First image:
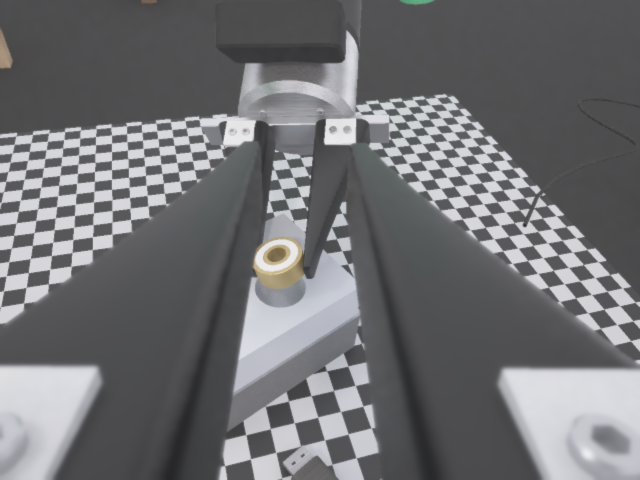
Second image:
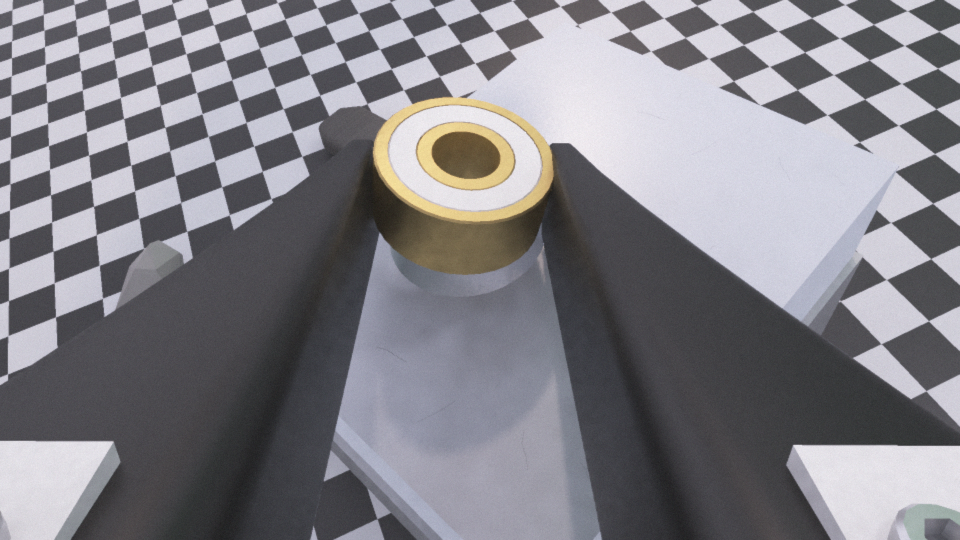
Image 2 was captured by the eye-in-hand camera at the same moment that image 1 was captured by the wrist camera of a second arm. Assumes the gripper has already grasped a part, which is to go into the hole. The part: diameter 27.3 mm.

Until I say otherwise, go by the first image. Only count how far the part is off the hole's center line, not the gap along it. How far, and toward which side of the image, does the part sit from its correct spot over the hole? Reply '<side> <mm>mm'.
right 0.8mm
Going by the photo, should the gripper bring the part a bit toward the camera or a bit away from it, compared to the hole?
A bit toward the camera, 3.8 mm.
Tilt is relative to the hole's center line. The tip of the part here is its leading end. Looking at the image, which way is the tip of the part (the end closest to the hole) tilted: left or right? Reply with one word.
right
